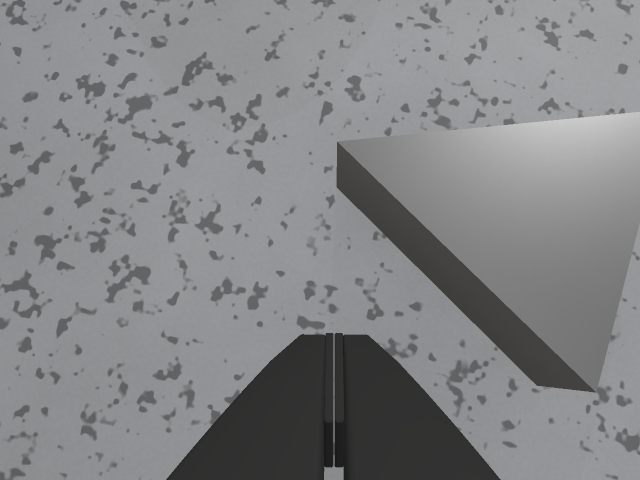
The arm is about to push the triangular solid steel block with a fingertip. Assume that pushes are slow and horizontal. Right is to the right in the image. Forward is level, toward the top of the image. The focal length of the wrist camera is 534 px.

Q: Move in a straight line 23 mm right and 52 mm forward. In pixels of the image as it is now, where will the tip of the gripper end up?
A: (430, 125)

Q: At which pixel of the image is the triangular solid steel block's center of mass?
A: (507, 226)

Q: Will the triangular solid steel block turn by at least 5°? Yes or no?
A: Yes

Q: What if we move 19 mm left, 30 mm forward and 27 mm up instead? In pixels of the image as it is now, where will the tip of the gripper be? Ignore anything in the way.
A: (225, 177)

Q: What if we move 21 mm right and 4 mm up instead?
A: (437, 355)
